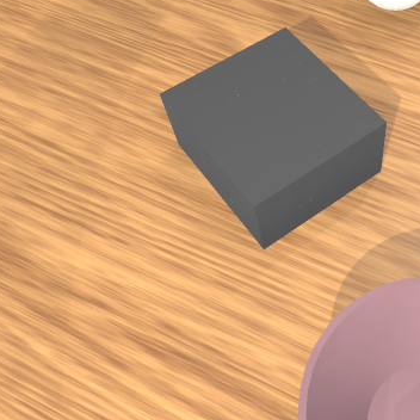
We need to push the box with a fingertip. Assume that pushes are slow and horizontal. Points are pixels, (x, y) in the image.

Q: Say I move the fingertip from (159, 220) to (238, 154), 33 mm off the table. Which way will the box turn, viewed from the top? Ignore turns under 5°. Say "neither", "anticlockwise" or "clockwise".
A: neither
